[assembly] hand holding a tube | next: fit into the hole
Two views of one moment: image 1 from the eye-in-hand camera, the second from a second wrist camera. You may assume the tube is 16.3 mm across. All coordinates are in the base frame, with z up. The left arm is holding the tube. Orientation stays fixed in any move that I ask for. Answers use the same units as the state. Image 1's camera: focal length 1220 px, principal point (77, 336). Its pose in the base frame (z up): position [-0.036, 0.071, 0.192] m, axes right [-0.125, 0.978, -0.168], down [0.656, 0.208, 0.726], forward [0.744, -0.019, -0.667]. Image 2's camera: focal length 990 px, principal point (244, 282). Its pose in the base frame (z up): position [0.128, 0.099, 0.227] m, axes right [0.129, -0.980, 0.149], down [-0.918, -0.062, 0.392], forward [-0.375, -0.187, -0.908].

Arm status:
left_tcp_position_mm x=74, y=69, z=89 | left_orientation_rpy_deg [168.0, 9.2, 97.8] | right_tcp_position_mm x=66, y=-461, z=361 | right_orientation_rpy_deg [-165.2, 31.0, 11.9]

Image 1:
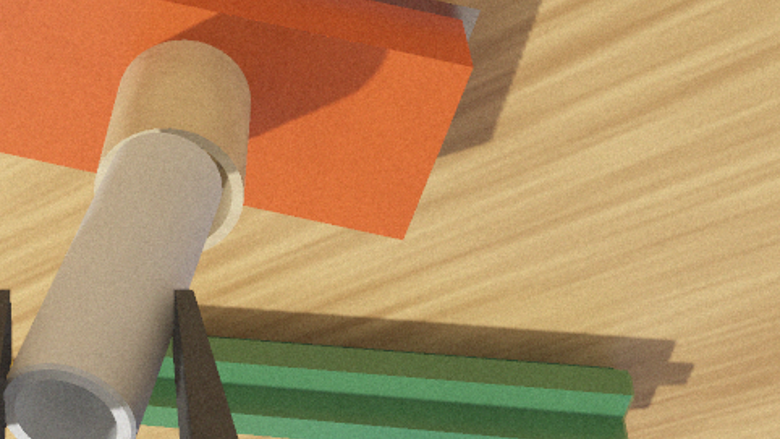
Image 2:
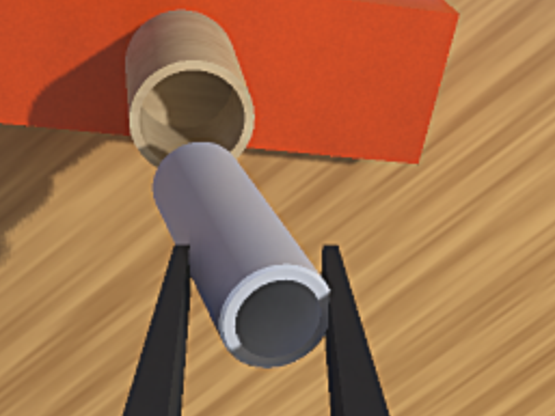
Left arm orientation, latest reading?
[168.0, 9.2, 97.8]

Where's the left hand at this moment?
x=74, y=69, z=89

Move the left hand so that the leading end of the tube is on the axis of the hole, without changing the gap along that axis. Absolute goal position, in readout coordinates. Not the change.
x=82, y=70, z=90

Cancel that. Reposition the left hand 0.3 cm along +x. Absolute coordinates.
x=77, y=69, z=89
